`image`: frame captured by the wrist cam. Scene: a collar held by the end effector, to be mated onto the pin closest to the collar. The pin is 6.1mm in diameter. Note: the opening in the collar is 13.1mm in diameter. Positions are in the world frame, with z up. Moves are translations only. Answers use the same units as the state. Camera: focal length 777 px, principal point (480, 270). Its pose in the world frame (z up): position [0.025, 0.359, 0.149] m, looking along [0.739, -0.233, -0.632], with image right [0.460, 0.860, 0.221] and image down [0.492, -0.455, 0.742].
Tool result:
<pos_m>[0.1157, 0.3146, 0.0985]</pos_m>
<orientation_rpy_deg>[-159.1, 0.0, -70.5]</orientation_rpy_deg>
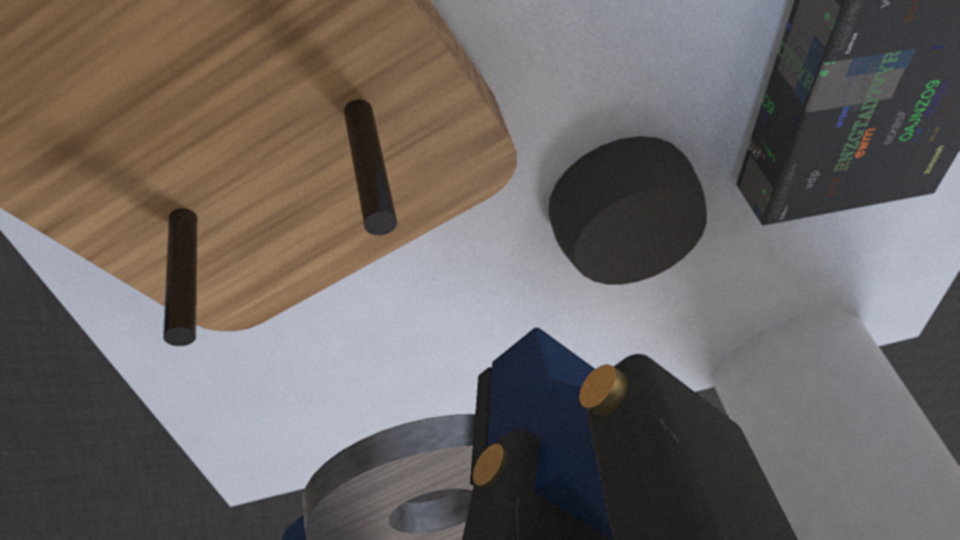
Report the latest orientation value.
[-159.1, 0.0, -70.5]
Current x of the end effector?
0.1157
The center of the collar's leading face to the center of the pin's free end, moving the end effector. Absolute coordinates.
[0.1158, 0.3147, 0.0480]
